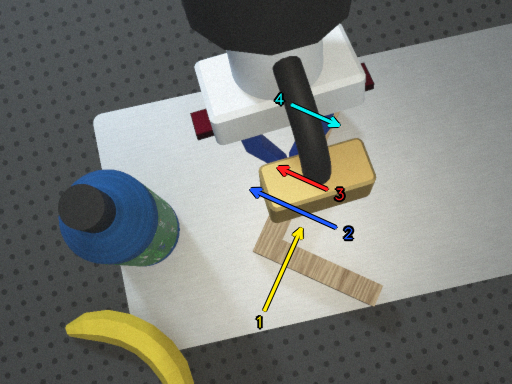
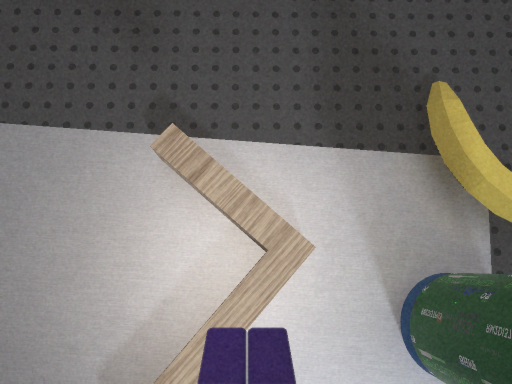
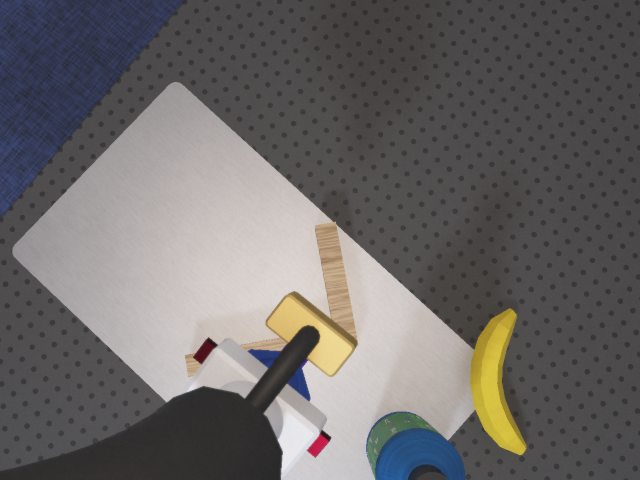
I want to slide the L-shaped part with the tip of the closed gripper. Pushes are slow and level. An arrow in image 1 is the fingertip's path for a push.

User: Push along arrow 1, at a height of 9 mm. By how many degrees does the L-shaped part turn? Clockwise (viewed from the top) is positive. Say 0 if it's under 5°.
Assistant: 0
